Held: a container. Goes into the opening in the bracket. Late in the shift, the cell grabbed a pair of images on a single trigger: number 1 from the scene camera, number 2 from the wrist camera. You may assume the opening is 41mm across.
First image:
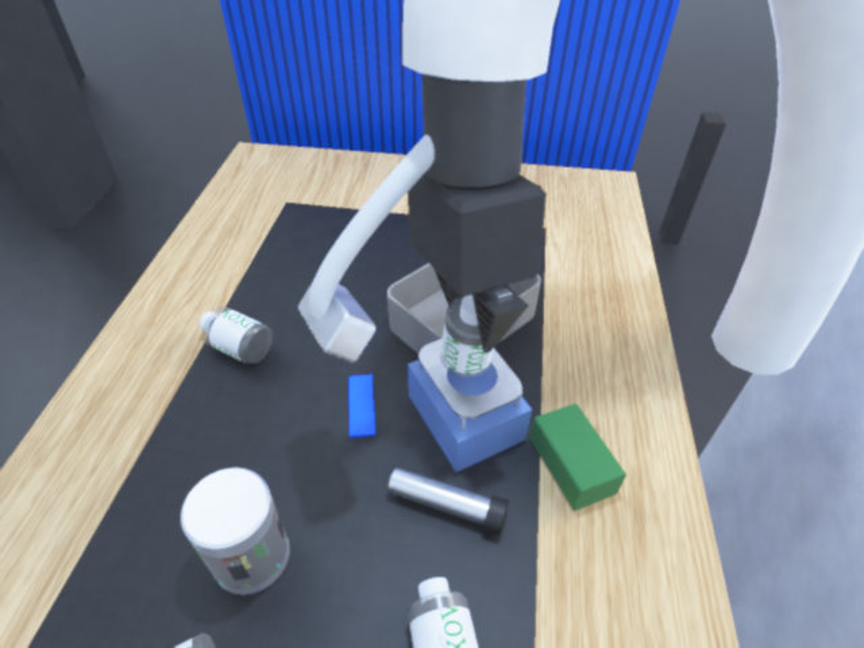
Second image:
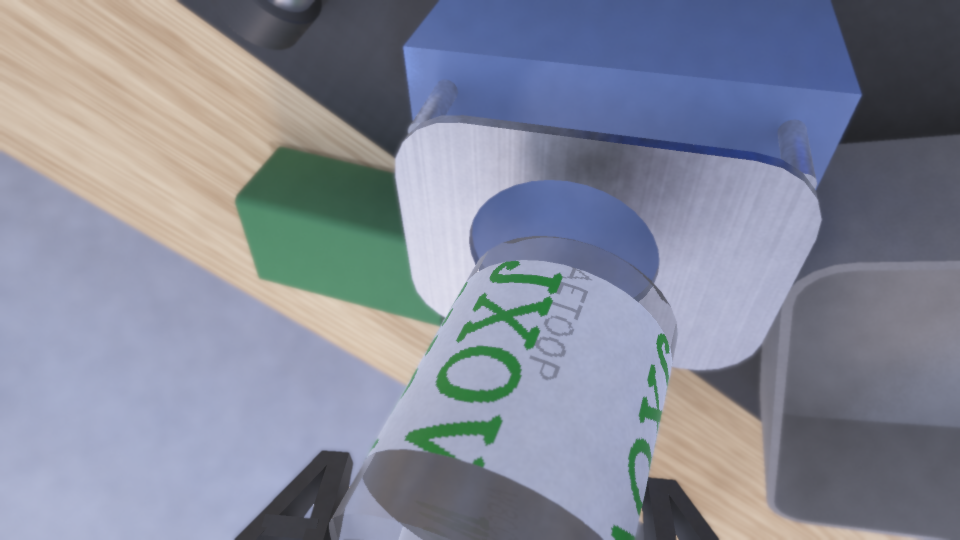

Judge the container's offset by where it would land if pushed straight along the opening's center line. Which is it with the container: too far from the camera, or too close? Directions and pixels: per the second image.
Too close to the camera, 5.1 mm.
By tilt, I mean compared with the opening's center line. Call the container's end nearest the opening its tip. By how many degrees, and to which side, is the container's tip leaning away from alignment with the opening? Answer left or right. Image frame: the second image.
7 degrees, right
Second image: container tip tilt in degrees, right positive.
7
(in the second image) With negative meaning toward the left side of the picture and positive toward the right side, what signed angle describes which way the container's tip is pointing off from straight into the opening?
+7°
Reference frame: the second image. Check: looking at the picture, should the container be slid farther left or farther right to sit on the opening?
Farther left
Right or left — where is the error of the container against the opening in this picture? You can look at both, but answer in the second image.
Right
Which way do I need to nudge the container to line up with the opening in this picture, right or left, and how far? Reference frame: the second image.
Left, 4.3 mm
